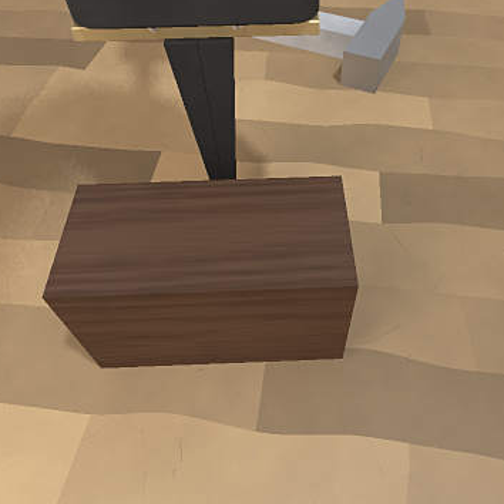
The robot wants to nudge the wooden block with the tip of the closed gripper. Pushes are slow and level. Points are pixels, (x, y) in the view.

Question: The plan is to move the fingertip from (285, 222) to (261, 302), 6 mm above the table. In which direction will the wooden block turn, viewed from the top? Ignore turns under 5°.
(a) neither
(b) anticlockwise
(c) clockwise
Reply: c
